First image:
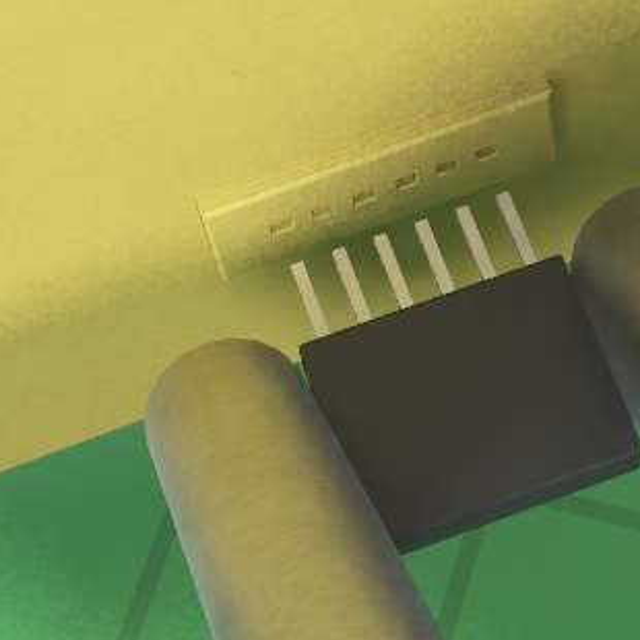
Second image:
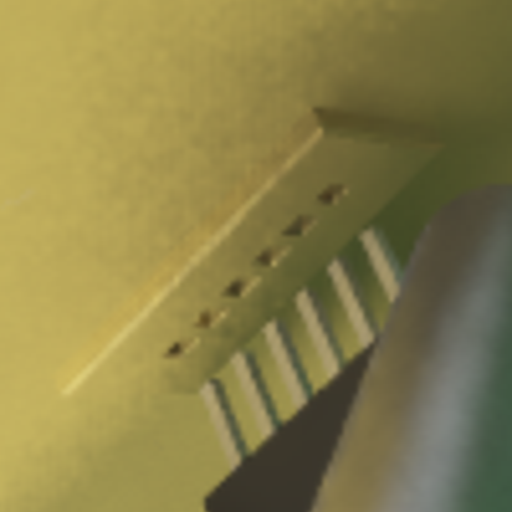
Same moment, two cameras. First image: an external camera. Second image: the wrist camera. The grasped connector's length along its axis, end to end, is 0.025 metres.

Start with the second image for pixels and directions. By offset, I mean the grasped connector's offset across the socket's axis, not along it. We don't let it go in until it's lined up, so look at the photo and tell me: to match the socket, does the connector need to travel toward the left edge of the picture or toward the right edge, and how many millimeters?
Toward the left edge, 1.2 mm
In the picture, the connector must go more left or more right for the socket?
More left
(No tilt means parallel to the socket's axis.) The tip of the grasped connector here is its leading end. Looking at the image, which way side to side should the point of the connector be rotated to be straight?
Right
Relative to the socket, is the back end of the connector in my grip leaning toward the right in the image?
Yes
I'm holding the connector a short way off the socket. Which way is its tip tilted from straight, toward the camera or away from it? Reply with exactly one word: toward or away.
toward
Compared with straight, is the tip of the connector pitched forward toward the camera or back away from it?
The tip is pitched forward toward the camera.
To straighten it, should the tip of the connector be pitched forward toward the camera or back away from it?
The tip should be pitched back away from the camera.
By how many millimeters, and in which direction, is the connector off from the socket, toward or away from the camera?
1.4 mm away from the camera
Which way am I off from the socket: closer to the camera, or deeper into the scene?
Deeper into the scene.
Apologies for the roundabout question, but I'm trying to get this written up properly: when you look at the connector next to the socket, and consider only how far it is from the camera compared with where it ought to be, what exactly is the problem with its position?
It's too far from the camera
